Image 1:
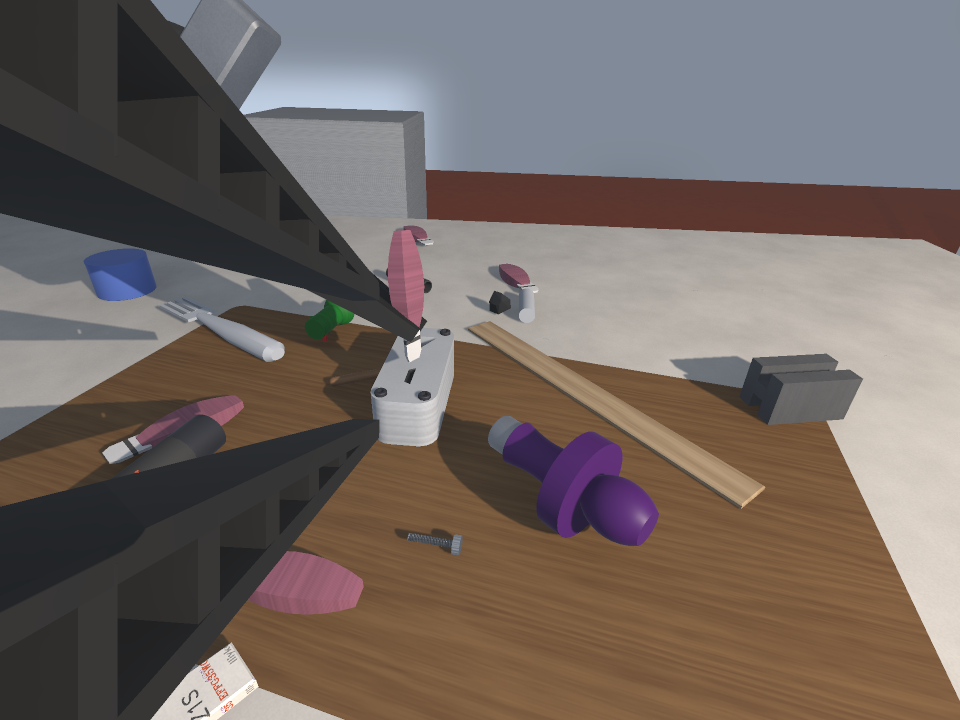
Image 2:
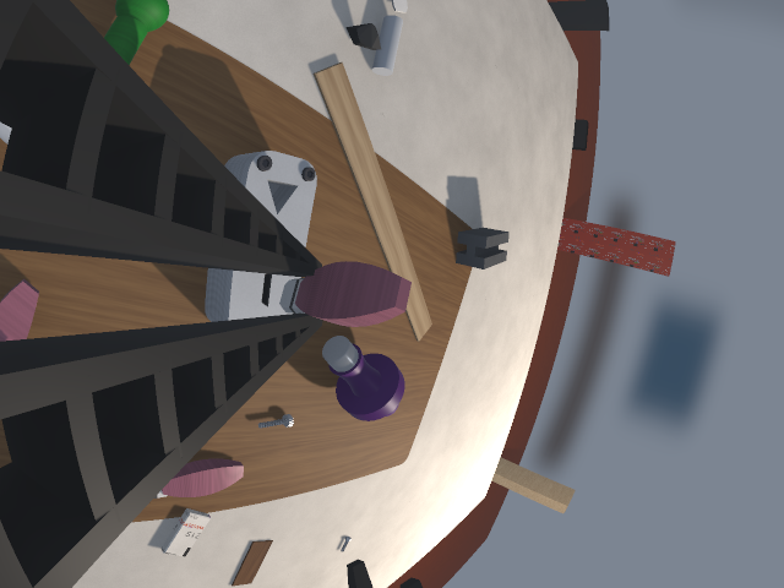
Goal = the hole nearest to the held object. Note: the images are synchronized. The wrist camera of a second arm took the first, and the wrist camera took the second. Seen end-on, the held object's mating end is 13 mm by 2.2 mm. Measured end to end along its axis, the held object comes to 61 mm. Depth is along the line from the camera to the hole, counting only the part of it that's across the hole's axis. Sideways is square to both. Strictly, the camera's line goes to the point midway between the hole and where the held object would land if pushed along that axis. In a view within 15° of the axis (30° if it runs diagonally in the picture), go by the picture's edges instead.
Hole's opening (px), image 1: (409, 375)
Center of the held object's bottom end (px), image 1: (413, 359)
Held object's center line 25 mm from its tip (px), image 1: (408, 308)
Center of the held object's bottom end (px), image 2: (283, 294)
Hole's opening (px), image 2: (266, 288)
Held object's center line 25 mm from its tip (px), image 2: (321, 294)
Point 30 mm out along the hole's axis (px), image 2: (312, 309)
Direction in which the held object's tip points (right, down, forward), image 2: [-0.71, 0.00, 0.70]
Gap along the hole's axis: 9.4 mm
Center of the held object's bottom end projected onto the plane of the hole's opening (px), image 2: (271, 288)
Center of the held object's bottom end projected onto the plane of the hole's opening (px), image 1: (414, 376)
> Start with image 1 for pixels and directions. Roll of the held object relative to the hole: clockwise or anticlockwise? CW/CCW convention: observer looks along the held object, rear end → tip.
Clockwise
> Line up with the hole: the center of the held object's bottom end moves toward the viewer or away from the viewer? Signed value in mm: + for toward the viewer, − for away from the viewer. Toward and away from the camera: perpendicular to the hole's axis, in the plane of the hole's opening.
-0.5
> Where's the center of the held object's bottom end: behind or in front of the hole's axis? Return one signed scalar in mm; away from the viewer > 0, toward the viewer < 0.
-0.5
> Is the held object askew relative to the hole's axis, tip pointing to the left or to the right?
Right
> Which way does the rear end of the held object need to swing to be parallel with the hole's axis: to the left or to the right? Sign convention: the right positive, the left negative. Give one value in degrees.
2
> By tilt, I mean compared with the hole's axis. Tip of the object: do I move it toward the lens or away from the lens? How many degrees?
Away from the lens, 15°
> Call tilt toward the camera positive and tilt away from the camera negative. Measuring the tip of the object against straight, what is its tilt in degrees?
+15°
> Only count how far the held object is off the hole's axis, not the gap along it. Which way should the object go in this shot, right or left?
It should go left.
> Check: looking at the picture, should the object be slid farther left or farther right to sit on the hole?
Farther left
